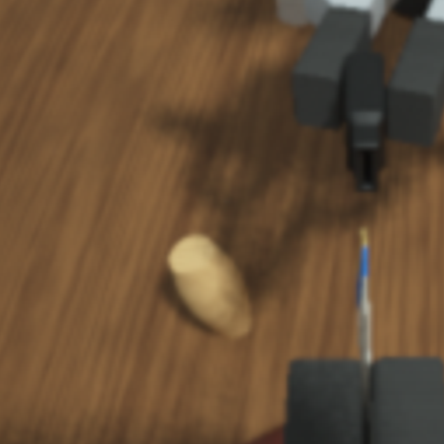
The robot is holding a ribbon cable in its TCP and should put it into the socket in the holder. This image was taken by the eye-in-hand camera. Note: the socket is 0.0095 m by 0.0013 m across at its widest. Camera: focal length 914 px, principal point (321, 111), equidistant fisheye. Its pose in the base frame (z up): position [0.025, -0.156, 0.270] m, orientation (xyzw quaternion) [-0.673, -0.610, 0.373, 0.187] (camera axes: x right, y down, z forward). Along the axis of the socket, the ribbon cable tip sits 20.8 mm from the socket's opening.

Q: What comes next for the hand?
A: Tilt the ribbon cable's rear end 7 deg away from the viewer, pivoting on its tip. Turn it 7 deg anticlockwise, as seen from its rear end. Move the ribbon cable 1 mm to the right and 5 mm away from the viewer. Then guide it straight in.
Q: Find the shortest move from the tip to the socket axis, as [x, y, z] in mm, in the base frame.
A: [-0.1, 0.1, -4.8]
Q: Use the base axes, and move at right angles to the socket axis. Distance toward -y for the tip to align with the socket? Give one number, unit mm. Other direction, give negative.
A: 0
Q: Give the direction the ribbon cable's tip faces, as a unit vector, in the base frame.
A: [-1.00, -0.04, -0.08]
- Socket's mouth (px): (366, 169)
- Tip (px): (361, 247)
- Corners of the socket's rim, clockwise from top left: (362, 151), (370, 151), (370, 187), (363, 187)
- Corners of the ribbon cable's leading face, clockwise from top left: (362, 228), (365, 228), (359, 266), (356, 266)
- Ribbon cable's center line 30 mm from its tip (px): (365, 406)
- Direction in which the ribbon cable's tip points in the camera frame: [0.01, -0.61, 0.79]
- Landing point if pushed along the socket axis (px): (359, 151)
